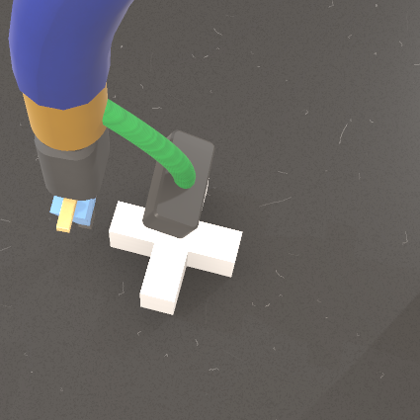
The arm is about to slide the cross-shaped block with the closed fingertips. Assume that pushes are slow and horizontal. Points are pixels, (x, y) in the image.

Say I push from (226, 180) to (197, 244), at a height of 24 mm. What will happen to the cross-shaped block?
It slides, and turns clockwise by about 20° (seen from above).
